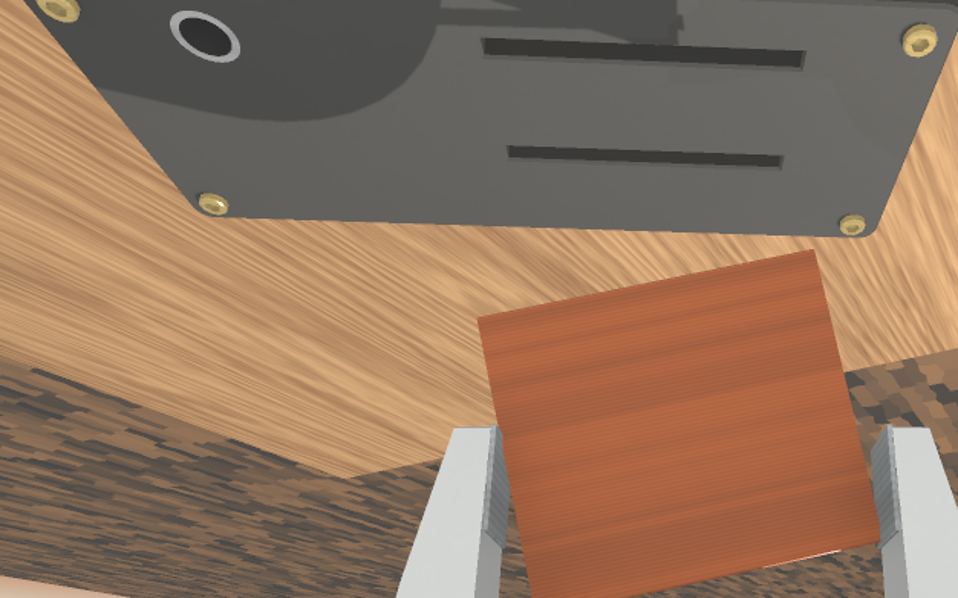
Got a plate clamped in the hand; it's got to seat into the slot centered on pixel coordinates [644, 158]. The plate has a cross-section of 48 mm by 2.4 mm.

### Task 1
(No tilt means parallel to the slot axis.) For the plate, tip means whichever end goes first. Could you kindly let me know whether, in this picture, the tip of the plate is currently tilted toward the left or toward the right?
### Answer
The tip is tilted toward the left.
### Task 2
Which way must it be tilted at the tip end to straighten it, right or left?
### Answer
right
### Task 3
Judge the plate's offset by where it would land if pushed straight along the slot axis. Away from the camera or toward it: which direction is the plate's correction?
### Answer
Away from the camera.
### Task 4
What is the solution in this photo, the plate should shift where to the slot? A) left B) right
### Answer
A
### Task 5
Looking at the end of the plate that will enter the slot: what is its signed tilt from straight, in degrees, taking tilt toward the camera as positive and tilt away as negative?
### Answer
14.7°
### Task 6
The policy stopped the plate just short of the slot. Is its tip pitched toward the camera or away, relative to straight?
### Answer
Its tip is pitched toward the camera.
